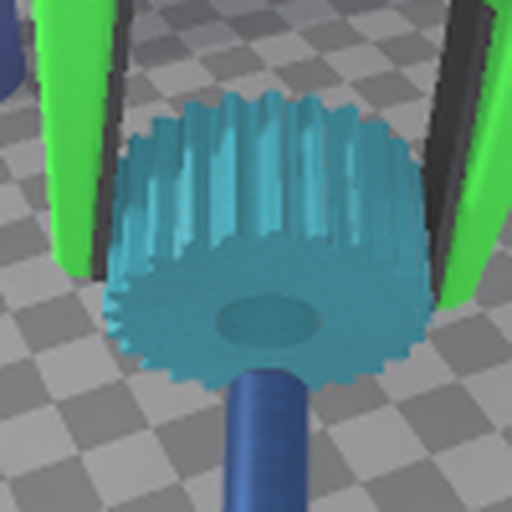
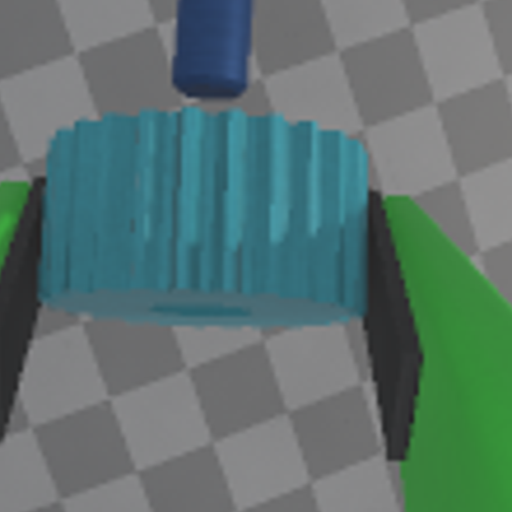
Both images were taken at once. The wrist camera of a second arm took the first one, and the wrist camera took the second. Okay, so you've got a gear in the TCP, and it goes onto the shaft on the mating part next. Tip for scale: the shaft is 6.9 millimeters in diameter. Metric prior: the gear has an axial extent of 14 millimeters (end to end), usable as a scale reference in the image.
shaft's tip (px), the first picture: (268, 384)
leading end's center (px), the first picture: (268, 322)
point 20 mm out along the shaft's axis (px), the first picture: (272, 195)
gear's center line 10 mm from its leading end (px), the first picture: (266, 224)
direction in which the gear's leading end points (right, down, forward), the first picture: [-0.03, 0.93, -0.36]
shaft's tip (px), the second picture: (208, 92)
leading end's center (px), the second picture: (207, 152)
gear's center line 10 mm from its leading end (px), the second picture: (203, 265)
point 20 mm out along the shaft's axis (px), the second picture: (191, 316)
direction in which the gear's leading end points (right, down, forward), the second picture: [0.05, -0.98, 0.20]
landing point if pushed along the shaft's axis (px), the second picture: (212, 90)
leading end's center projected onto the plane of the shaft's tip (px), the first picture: (266, 379)

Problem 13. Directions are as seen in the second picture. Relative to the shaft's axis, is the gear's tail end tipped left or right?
right

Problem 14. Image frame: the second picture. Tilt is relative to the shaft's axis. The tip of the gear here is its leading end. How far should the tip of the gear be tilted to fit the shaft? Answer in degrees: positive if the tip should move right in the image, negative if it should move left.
+2°

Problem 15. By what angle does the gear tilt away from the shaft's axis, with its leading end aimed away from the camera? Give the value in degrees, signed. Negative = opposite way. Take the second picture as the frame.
3

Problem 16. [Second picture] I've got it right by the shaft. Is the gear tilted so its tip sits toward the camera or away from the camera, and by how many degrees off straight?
Tip away from the camera, 3°

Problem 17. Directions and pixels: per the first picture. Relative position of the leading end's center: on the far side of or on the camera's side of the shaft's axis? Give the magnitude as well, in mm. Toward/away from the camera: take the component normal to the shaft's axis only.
1 mm to the camera's side

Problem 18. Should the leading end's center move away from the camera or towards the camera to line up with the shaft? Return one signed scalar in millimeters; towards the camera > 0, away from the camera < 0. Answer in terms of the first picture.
-1
